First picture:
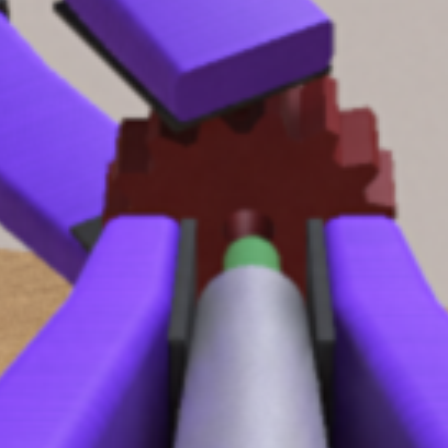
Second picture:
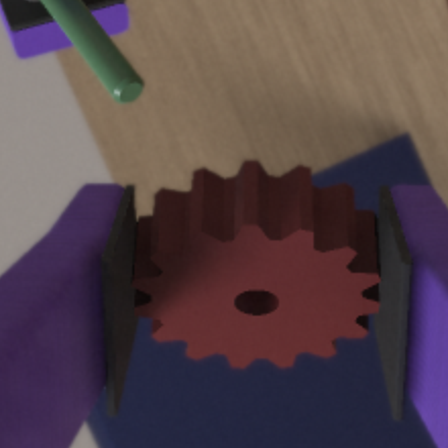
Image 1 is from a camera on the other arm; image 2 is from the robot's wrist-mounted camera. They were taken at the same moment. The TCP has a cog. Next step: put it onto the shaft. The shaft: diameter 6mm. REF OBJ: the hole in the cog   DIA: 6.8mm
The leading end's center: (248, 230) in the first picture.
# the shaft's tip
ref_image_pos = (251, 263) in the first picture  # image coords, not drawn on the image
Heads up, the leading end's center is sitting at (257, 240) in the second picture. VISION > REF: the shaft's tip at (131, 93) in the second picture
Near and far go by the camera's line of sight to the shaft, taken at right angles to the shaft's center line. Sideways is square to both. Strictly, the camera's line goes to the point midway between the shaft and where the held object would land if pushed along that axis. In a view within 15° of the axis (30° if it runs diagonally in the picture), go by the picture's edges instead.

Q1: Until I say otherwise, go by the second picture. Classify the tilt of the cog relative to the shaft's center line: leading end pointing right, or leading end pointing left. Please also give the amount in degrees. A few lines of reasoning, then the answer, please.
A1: Leading end at (257, 240)
10 mm back along its center line: (256, 293)
If it were straight, that would be at (291, 285)
The difference has a component of 32.5 px left
At about 6.64 px/mm, that's 32.5 / 6.64 = 4.9 mm
Its tail end leans asin(4.9 / 10) = 29° that way, so its leading end points right
Final answer: right, 29°
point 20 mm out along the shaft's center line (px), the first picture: (251, 237)
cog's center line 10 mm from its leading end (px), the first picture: (249, 182)
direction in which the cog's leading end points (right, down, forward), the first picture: [-0.06, 0.68, -0.73]
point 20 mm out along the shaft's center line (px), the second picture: (188, 168)
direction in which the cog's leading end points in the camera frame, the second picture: [0.03, -0.81, 0.59]
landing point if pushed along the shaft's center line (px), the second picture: (140, 87)
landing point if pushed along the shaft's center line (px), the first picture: (248, 279)

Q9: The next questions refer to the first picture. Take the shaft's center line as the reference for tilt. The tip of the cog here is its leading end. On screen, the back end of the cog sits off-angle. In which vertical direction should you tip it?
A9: Down

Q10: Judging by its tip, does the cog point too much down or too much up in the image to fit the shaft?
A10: down
